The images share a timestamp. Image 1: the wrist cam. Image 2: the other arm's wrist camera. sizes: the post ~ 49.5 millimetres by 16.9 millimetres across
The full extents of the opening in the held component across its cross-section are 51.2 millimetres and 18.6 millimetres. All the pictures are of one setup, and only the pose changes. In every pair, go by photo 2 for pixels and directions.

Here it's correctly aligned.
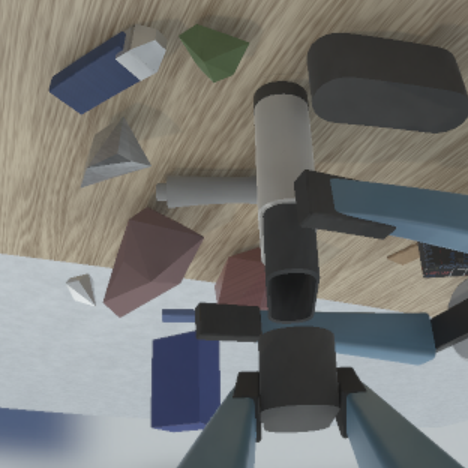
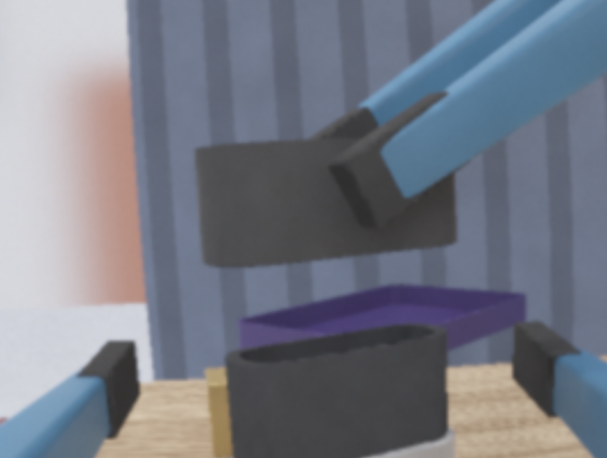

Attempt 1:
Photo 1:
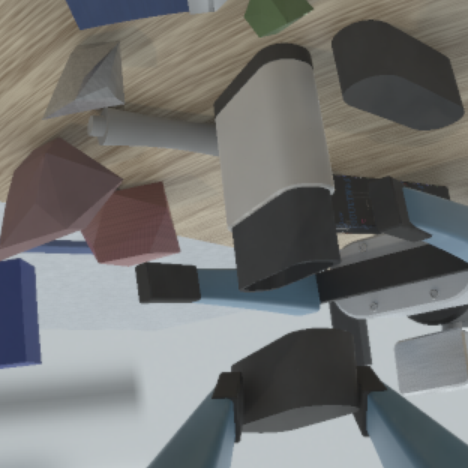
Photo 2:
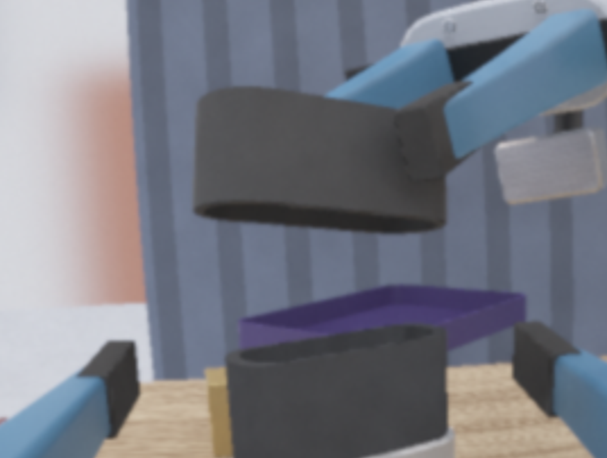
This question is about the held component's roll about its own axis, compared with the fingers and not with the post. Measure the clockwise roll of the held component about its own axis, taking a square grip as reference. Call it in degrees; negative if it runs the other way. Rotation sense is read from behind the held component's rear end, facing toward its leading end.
30
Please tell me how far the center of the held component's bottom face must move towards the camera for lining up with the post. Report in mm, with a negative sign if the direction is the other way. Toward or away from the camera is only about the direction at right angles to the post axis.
2
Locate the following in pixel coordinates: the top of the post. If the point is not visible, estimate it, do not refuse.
[340, 342]
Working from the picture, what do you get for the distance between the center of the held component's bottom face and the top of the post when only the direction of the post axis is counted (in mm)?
25

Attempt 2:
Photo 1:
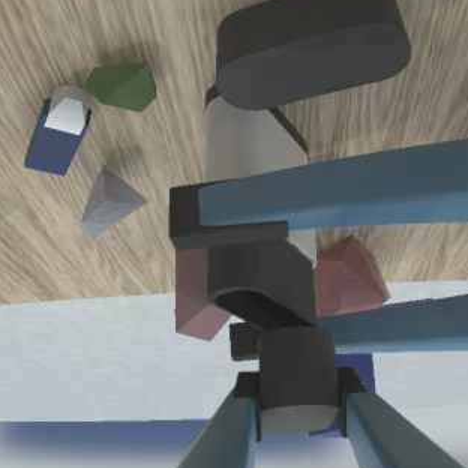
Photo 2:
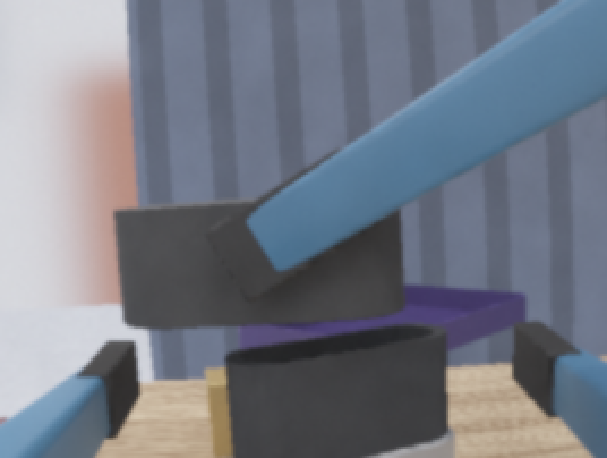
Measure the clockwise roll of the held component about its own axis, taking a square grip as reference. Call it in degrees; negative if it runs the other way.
0
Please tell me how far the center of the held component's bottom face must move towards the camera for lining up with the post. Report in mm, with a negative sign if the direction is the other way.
-8
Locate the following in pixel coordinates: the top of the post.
[340, 342]
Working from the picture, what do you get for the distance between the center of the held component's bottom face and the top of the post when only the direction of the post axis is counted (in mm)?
8

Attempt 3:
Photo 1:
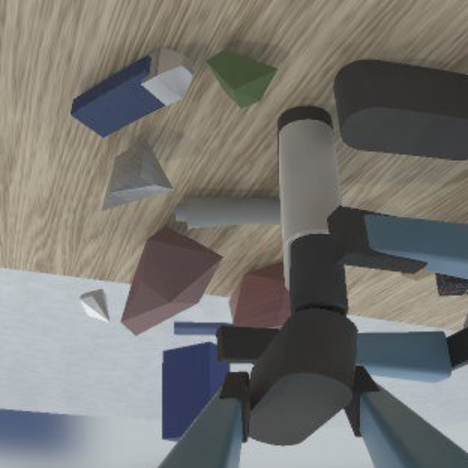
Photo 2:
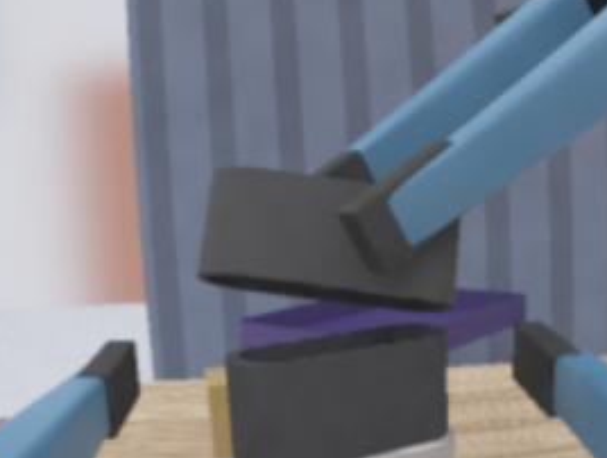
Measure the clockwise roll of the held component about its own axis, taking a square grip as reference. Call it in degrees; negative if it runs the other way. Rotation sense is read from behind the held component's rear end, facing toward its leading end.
22
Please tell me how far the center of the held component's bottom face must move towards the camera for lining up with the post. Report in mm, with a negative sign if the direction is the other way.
6
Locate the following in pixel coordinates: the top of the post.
[340, 342]
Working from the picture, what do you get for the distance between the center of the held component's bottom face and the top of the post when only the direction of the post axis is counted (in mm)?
9

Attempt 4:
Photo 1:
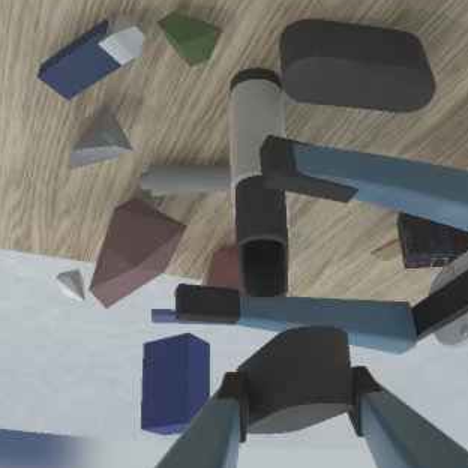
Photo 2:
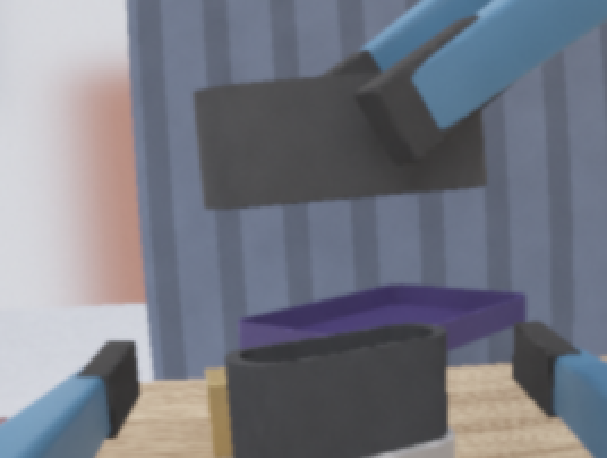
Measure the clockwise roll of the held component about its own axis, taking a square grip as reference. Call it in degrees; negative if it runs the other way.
23
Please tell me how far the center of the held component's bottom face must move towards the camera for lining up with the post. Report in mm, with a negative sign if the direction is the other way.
-6
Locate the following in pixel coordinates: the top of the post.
[340, 342]
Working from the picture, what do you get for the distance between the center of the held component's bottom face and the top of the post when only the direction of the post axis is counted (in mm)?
30
